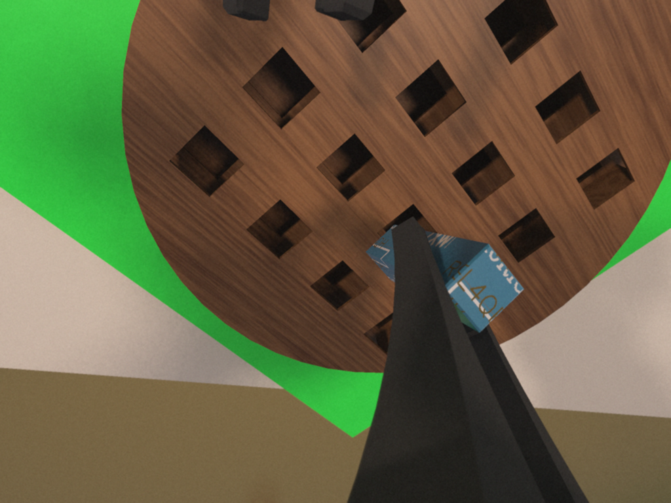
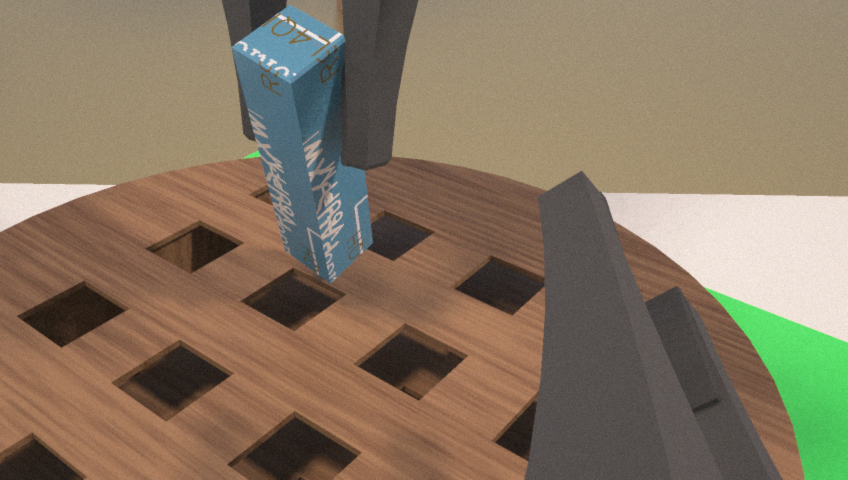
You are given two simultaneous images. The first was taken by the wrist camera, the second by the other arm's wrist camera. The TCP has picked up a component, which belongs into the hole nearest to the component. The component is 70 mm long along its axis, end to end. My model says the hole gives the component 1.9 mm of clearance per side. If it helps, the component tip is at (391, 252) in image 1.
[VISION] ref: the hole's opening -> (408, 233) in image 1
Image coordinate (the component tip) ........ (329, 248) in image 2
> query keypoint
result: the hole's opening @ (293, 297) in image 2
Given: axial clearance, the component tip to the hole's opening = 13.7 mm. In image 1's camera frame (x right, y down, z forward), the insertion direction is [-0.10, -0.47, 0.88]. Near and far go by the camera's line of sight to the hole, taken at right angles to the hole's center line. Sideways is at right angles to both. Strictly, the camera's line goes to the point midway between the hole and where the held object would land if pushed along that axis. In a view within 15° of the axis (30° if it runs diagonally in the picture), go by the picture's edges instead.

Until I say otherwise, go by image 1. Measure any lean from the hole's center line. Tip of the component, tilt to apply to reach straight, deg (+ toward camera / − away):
15°
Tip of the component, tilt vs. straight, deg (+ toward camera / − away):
-15°
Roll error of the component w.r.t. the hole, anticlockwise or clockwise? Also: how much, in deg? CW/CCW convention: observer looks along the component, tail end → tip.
clockwise, 2°
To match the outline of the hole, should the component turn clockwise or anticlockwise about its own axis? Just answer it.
anticlockwise
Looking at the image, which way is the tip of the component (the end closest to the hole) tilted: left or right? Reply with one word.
left
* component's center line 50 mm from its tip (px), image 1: (447, 274)
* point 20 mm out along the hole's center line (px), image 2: (288, 235)
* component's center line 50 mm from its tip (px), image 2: (304, 114)
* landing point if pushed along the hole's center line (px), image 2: (331, 289)
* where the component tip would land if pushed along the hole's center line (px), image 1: (385, 237)
